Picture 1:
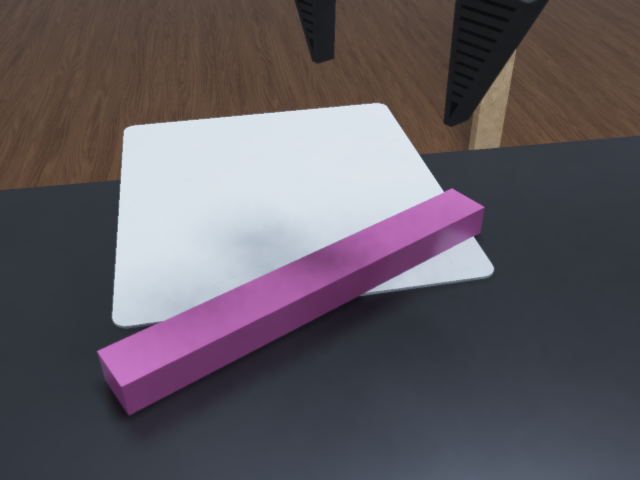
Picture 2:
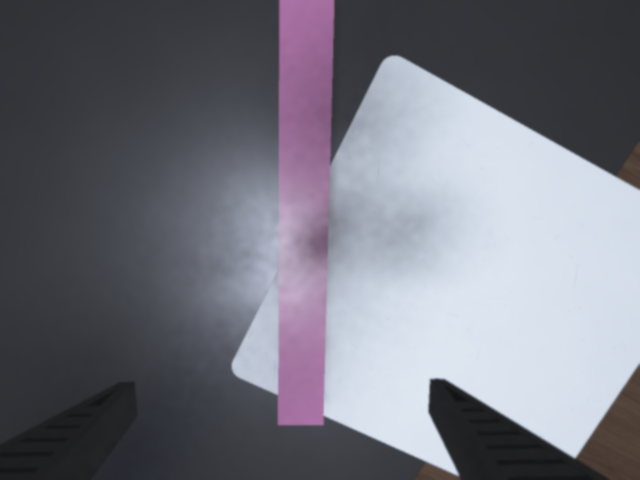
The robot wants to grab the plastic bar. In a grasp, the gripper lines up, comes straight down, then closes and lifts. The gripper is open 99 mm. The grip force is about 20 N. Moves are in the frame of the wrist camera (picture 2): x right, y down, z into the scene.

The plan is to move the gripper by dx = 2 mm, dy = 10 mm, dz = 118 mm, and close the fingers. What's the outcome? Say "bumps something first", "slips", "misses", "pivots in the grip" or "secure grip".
secure grip

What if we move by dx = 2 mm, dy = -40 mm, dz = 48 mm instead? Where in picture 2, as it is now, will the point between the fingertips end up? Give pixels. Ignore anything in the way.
[298, 267]
